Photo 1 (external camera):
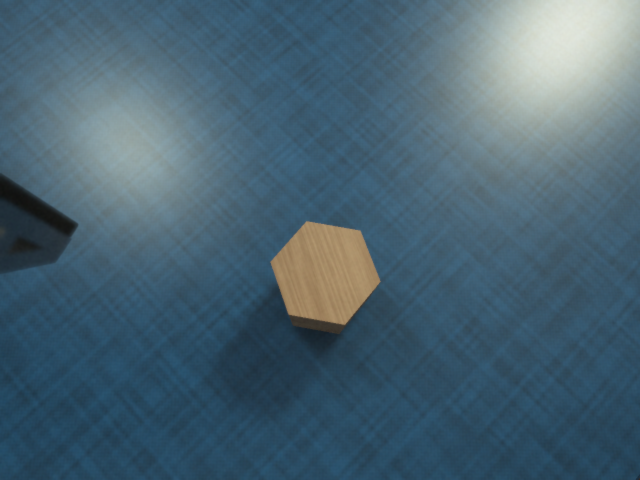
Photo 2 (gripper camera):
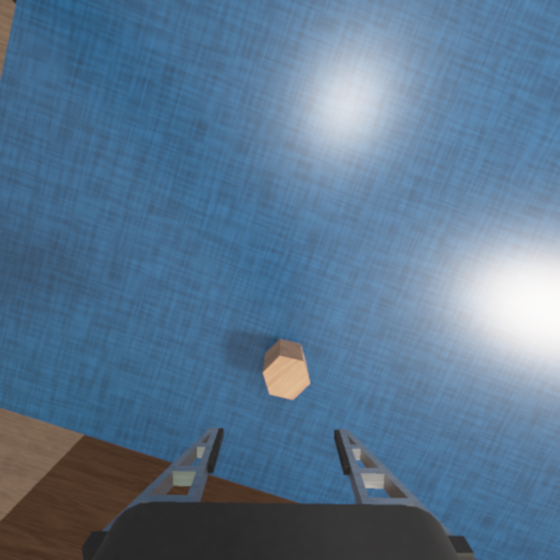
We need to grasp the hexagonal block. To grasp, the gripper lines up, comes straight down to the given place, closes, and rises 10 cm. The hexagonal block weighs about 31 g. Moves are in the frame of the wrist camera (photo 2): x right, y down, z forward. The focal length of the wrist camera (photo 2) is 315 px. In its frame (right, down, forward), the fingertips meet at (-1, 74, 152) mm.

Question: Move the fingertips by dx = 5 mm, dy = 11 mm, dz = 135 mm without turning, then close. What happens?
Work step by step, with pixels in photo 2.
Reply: Open fingertips: (256, 372) and (314, 373)
Their height above the table: 32 mm
Way in: clear.
The fingers overlap it by 12 mm from their tips.
Width at the pads: 39 mm
Once gripped, the pads press on it about 15° from head-on.
Weight: about 31 g
Center of mass: (286, 367), 1 mm horizontally from the middle of where it's gripped
The pads can hold that.
Answer: It's held firmly, and lifts cleanly.

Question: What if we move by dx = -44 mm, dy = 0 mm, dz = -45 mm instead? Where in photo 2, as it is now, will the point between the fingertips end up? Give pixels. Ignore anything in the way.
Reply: (149, 495)

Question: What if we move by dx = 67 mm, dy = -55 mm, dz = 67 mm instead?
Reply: (375, 307)
